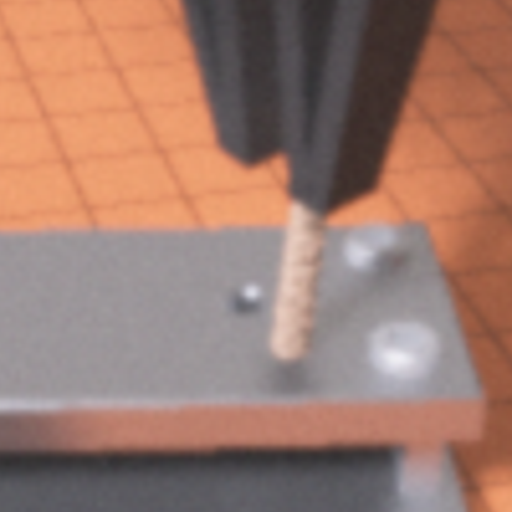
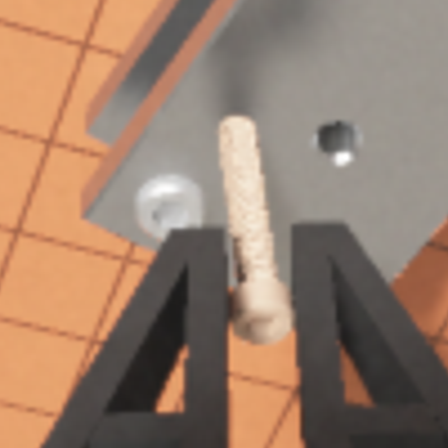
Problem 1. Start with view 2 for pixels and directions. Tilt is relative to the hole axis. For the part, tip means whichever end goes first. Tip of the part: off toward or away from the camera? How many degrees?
Toward, 8°
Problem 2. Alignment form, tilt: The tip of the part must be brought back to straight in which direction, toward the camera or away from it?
The tip must be brought back 8° away from the camera.
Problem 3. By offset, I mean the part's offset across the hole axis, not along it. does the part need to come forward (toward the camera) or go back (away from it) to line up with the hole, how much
back, 2.7 mm
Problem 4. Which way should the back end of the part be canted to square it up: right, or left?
It should be canted left.
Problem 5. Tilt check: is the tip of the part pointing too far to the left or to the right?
left
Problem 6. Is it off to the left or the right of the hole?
left
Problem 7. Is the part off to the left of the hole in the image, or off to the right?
It's off to the left.
